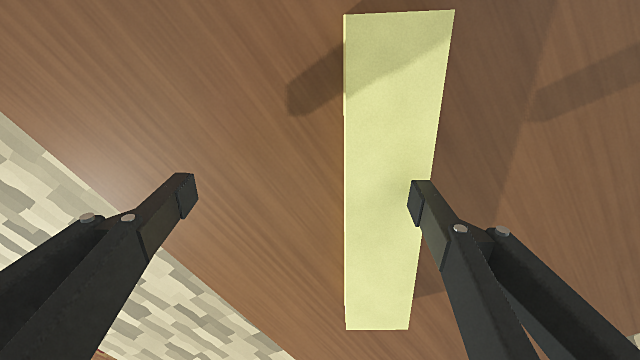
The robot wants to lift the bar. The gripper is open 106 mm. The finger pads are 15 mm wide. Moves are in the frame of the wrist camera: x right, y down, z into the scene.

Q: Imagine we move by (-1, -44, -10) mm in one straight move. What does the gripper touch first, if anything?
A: The bar

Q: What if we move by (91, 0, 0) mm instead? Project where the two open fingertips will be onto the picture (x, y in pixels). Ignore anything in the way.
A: (378, 186) and (591, 192)

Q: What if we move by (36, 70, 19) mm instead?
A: (273, 310) and (462, 316)

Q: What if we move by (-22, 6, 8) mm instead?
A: (161, 198) and (363, 204)

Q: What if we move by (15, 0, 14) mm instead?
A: (233, 185) and (428, 191)
